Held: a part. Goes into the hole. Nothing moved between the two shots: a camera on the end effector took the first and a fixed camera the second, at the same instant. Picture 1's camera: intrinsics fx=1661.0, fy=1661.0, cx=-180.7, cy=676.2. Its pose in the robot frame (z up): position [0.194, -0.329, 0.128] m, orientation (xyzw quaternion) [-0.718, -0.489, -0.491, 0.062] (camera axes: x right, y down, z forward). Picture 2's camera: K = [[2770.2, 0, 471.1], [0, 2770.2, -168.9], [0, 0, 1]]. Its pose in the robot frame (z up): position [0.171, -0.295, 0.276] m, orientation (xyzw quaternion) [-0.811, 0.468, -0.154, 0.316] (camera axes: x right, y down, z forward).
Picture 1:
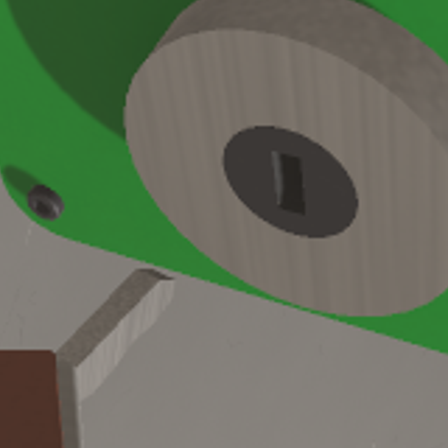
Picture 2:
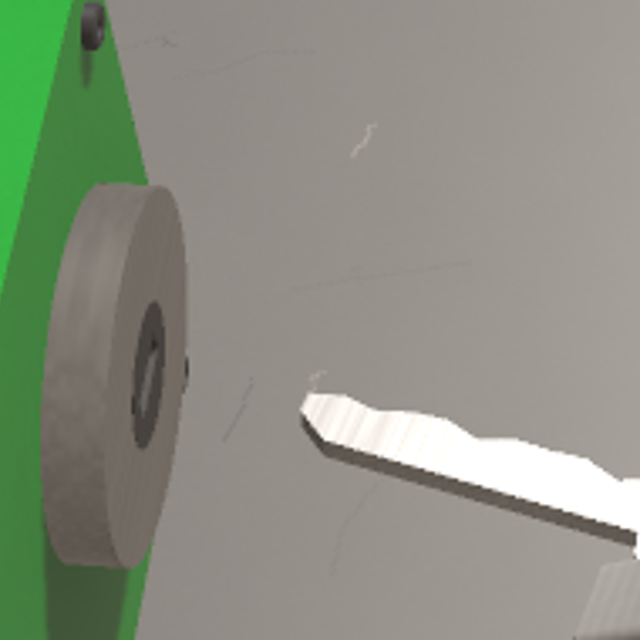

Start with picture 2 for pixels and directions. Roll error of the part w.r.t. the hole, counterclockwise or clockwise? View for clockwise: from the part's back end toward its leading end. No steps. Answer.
Clockwise

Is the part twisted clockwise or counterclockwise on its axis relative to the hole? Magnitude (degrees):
10° clockwise

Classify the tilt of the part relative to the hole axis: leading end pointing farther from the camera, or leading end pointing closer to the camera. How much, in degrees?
7° farther

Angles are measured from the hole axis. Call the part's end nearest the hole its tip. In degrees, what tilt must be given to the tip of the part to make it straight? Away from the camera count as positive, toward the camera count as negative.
-7°

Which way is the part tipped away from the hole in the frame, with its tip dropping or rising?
rising

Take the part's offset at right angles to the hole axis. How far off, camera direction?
4 mm too far from the camera.

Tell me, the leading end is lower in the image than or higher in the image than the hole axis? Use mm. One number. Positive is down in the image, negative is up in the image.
2

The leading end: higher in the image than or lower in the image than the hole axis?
Lower
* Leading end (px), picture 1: [162, 283]
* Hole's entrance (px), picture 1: [289, 183]
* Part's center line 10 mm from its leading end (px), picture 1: [97, 352]
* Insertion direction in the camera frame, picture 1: [0.56, -0.79, 0.24]
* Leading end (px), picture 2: [305, 409]
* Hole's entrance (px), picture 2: [148, 375]
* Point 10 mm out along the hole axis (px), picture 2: [265, 382]
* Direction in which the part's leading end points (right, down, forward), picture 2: [-0.94, -0.22, 0.25]
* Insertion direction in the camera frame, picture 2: [-0.99, -0.05, 0.10]
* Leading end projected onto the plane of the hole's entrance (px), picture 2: [156, 400]
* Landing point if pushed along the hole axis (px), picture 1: [240, 172]

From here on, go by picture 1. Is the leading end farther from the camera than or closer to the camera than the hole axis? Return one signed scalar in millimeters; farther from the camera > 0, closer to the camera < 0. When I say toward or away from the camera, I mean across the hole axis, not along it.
2

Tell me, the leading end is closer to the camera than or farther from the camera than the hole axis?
Farther

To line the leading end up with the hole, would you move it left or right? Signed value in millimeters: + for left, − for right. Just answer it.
-4

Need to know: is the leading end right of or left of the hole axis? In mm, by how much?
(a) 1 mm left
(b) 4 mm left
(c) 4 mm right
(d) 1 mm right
b
